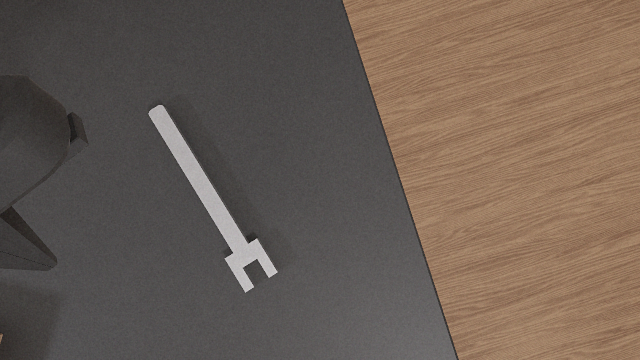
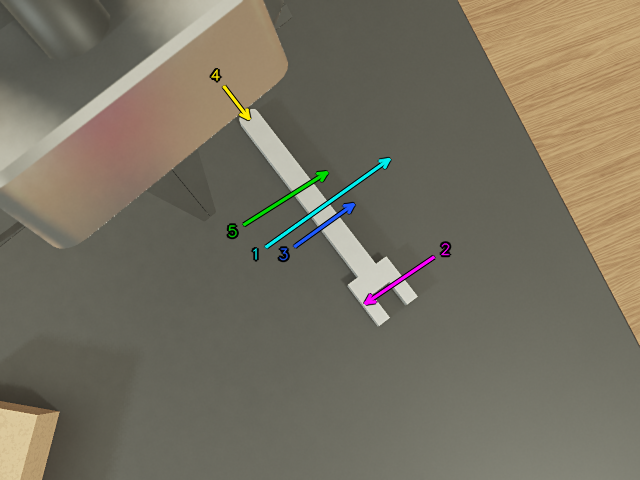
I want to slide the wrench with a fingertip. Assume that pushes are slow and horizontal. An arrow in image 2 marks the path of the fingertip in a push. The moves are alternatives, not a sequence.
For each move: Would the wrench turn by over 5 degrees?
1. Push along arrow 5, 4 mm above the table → Yes.
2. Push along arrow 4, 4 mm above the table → No.
